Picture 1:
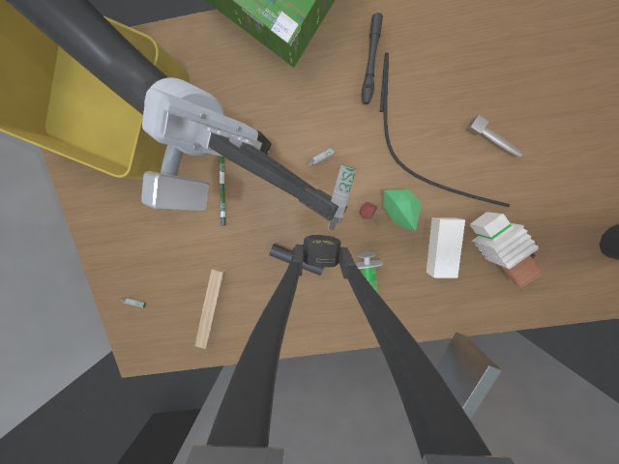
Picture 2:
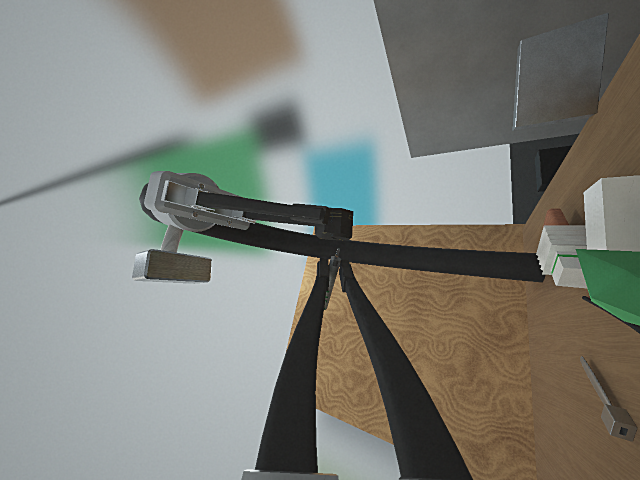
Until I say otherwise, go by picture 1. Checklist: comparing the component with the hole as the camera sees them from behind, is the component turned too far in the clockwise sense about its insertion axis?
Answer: Yes
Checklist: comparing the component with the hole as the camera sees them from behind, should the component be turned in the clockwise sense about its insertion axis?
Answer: No
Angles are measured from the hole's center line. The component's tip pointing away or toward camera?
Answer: away
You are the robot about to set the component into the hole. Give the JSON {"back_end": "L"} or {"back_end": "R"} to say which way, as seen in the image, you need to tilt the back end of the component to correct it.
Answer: {"back_end": "L"}
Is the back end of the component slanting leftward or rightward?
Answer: It slants rightward.
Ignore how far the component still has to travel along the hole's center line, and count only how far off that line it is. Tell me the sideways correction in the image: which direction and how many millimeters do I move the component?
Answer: Left, 5 mm
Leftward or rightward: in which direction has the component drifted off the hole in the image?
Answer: Rightward
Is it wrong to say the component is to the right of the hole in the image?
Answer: No
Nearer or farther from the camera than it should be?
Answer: farther
